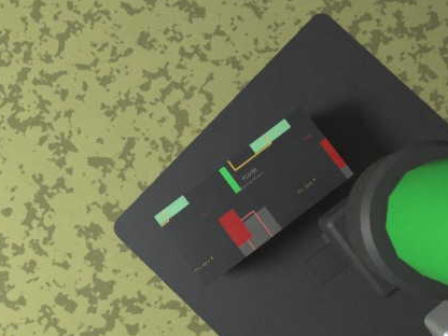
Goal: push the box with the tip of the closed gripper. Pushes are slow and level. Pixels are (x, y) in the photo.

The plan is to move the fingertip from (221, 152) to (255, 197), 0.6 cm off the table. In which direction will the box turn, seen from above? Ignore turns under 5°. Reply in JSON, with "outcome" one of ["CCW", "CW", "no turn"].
{"outcome": "no turn"}

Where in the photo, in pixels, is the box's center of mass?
(255, 196)

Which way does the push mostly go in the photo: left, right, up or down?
down
